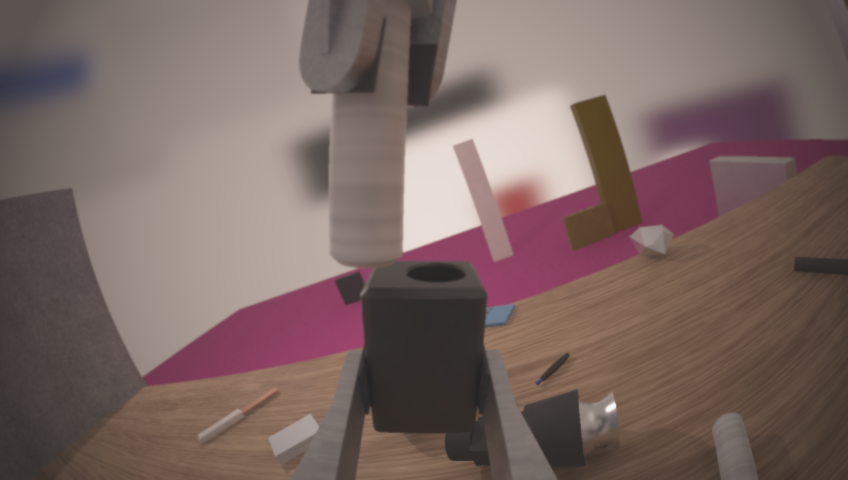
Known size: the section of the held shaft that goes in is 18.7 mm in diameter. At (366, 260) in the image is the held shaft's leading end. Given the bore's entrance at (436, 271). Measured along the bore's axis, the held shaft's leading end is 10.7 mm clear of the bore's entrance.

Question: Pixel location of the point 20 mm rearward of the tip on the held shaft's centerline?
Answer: (366, 181)

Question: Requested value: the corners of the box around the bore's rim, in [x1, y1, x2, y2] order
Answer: [407, 263, 465, 281]

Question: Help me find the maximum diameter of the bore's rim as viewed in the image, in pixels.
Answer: 59

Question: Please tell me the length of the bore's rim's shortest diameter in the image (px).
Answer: 18

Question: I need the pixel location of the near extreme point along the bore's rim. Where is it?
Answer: (439, 281)

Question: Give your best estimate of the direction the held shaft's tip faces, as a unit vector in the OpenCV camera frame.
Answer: [-0.03, 0.98, 0.18]

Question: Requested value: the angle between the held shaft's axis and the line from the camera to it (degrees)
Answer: 76

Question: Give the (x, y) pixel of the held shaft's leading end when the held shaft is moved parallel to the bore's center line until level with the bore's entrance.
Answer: (368, 299)

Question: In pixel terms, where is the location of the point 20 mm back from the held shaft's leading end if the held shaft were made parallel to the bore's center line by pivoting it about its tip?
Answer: (363, 181)

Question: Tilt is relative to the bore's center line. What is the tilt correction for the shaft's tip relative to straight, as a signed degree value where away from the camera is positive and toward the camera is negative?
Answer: +2°

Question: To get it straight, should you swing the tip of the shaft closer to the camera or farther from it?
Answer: farther

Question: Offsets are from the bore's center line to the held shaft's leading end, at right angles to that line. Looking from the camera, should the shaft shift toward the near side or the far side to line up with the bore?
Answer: Far side

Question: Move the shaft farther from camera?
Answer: Yes

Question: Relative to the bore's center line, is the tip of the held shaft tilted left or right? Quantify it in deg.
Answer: 2° left

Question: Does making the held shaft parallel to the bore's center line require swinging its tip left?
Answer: No

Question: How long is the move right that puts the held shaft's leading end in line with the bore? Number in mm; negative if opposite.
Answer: 20.2
